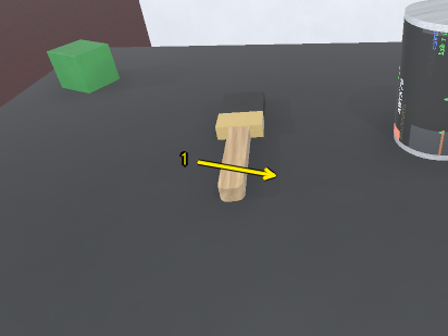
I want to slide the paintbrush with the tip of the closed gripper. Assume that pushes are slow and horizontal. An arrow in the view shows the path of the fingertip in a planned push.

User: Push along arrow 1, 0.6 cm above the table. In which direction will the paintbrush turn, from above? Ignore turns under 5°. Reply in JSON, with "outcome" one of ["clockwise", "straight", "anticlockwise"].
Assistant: {"outcome": "anticlockwise"}
